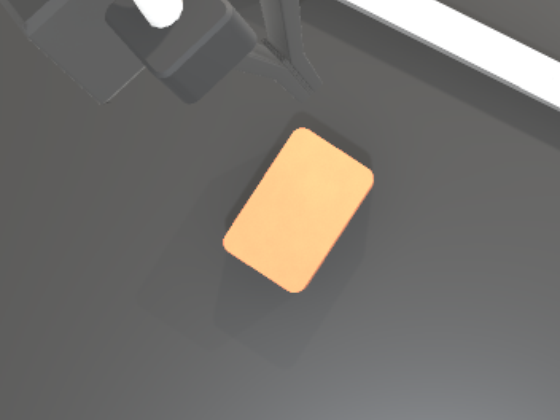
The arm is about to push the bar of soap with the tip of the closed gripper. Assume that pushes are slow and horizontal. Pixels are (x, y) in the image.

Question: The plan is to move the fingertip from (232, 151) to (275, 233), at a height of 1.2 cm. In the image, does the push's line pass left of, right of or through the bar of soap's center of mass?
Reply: Left of it

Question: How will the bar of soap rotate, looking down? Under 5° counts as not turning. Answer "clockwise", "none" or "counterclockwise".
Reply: counterclockwise
